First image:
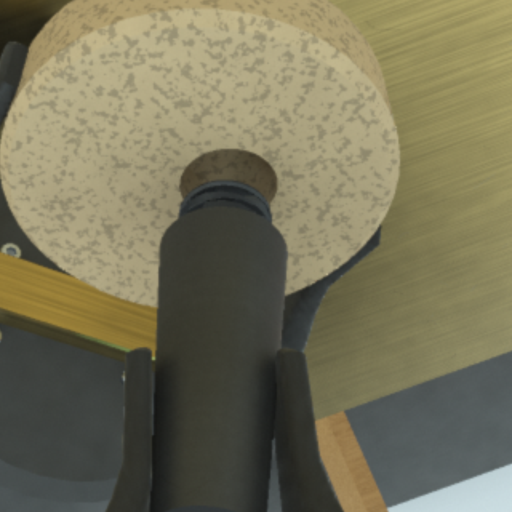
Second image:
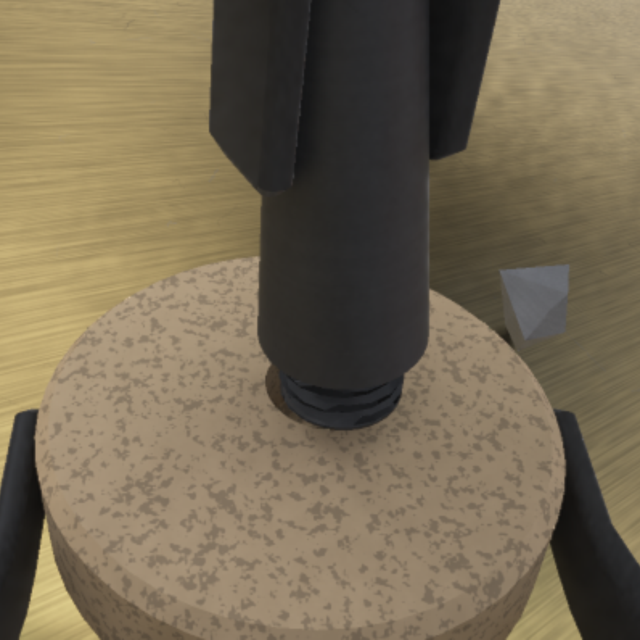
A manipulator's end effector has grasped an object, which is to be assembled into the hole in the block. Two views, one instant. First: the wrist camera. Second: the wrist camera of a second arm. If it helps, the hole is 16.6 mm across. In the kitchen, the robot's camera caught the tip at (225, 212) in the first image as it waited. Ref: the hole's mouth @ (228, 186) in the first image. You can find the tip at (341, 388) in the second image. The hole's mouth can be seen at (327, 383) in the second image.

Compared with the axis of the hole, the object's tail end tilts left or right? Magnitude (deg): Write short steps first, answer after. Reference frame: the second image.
Tip at (341, 388)
30 mm back along its center line: (344, 190)
If it were straight, that would be at (362, 189)
The difference has a component of 18.1 px left
At about 9.26 px/mm, that's 18.1 / 9.26 = 2.0 mm
Its tail end leans asin(2.0 / 30) = 4° that way, so its tip points right
=> left, 4°

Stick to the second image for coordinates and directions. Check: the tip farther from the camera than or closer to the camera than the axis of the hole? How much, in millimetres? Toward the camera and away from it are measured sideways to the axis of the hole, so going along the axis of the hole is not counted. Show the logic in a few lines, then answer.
The second image: tip at (341, 388), hole at (327, 383)
The first image: tip at (225, 212), hole at (228, 186)
Let g be the gap along the axis, d the offset away from the second image's camera, and s the offset to the right in the second image
s ≈ 1.9 mm
In the second image it looks -0.4 mm out along the axis: 0.72 g + 0.7 d - 0.01 s = -0.4
In the first image it looks 4.5 mm out along the axis: 0.67 g - 0.57 d + 0.47 s = 4.5
Solving: g = 2.6 mm, d = -3.2 mm
=> closer, 3.2 mm

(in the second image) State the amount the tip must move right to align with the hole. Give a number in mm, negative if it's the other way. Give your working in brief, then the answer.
Tip at (341, 388), hole at (327, 383)
Gap along the axis ≈ 2.6 mm
Pushed straight in, it lands at (339, 402)
Its miss has a component of 14.2 px right
Scale that way ≈ 7.64 px/mm
Offset = 14.2 / 7.64 = 1.9 mm
=> -1.9
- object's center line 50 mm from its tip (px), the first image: (210, 471)
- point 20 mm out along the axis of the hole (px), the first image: (231, 274)
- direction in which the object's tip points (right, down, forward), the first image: [0.10, -0.68, 0.72]
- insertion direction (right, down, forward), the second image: [0.00, 0.81, 0.59]
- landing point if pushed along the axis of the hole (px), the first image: (225, 202)

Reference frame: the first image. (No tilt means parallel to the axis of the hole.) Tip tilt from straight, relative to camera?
2° away from the camera.

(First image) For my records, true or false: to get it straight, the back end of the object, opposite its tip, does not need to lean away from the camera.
False

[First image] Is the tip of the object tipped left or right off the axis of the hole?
right

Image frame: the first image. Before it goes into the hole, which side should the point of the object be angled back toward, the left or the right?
It should be angled back toward the left.

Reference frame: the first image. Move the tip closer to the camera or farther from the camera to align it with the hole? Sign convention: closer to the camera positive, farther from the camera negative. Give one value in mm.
+3.7

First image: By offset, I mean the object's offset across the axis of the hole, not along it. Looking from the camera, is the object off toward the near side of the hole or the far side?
Far side
